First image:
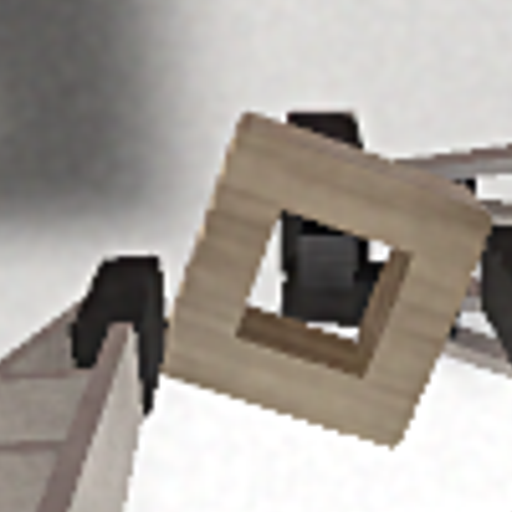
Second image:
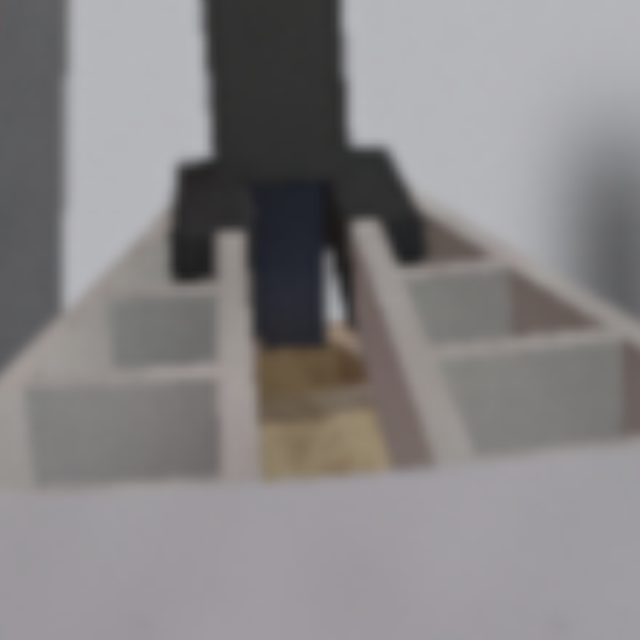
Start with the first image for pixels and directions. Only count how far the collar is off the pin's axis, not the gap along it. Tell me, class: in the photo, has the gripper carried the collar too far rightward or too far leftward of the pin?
It has carried it too far leftward.
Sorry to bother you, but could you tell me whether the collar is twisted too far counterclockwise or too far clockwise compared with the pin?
Clockwise
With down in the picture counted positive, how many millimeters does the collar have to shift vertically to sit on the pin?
1.2 mm
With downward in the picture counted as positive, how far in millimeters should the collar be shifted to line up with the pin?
+1.2 mm
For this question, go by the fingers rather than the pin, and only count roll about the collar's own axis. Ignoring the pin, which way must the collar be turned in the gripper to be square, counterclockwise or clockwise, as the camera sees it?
It must be turned counterclockwise in the gripper.
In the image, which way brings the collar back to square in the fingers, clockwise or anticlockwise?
anticlockwise
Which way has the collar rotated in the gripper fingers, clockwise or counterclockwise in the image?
Clockwise
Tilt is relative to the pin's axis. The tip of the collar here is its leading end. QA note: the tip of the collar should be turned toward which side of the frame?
Right
